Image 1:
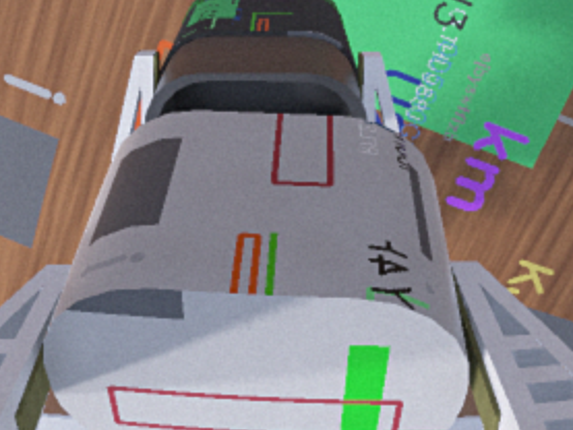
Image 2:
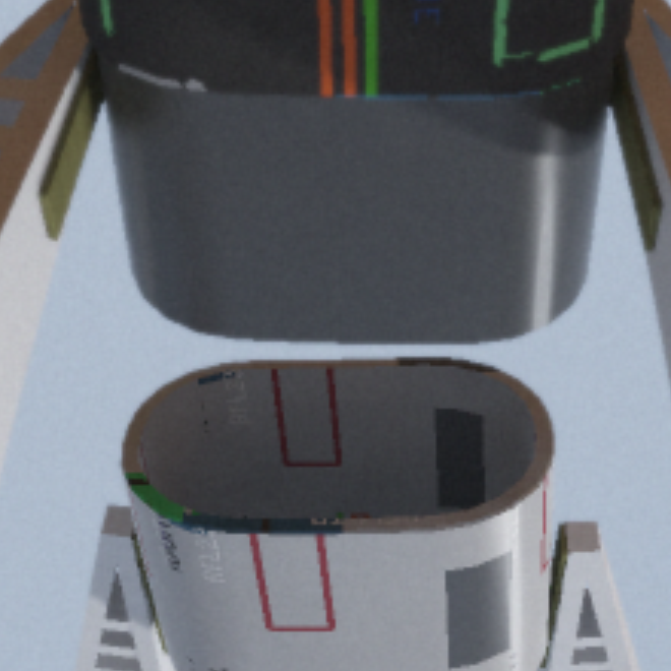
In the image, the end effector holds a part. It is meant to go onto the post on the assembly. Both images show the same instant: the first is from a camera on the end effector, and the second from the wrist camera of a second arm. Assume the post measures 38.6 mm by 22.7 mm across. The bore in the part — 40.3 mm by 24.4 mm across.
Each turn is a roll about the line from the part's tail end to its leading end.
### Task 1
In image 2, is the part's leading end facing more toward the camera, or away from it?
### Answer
Toward
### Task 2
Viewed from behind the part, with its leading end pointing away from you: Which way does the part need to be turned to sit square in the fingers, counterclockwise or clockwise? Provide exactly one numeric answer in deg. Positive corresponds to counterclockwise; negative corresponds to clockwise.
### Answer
+2
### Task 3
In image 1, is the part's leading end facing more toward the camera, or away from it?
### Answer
Away
